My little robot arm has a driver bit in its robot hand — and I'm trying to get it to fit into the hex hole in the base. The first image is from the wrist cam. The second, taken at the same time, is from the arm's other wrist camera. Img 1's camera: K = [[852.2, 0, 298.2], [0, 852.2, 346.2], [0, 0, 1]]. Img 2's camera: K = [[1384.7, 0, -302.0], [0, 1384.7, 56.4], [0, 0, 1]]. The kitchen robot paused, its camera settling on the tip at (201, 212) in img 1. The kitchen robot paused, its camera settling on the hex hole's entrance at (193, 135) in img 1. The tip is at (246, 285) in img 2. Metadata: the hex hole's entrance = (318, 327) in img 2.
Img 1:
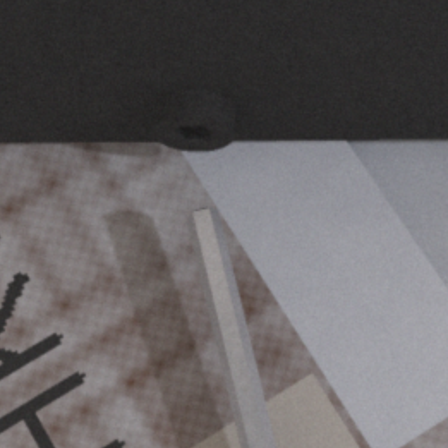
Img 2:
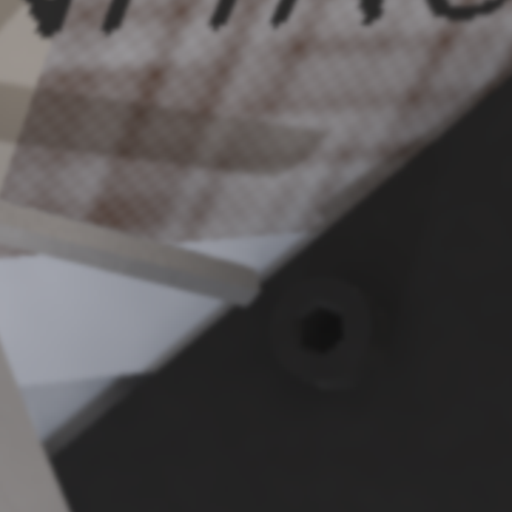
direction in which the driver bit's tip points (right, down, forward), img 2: [0.90, 0.26, 0.36]
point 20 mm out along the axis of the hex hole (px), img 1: (189, 276)
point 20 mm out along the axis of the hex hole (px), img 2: (213, 270)
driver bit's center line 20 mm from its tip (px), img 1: (235, 352)

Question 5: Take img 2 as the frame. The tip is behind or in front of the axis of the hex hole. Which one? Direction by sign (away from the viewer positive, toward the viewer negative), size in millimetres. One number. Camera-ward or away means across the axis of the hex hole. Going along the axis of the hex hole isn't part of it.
3.0

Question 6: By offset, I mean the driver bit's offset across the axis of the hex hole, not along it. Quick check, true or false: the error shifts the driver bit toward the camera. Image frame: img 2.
False
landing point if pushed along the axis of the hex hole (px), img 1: (203, 144)

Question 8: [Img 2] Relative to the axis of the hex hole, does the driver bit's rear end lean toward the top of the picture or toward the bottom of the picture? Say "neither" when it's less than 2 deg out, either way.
down
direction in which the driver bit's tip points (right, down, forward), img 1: [-0.24, -0.96, 0.11]
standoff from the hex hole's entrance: 10.0 mm
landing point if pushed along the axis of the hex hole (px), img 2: (296, 313)
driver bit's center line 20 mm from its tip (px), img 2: (92, 245)

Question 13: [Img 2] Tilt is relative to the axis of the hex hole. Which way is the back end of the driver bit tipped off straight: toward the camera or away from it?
The back end is tipped away from the camera.

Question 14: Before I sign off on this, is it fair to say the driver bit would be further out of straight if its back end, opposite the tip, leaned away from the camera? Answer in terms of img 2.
Yes
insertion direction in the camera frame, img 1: [0.00, -0.98, 0.19]

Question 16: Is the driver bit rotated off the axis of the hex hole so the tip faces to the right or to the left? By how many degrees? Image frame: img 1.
14 deg left

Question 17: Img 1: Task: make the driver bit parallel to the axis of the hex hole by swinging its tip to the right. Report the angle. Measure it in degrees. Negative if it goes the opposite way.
14

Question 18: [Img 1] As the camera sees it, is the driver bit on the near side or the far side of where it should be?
the far side

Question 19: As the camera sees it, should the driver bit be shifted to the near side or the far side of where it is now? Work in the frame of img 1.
the near side

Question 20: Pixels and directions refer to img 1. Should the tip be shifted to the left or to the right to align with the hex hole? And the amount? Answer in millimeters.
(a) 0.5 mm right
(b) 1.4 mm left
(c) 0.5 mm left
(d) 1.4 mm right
b

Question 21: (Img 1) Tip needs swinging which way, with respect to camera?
Away from the camera.

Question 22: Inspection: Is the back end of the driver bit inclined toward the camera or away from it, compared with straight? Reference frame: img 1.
The back end is inclined 3° away from the camera.
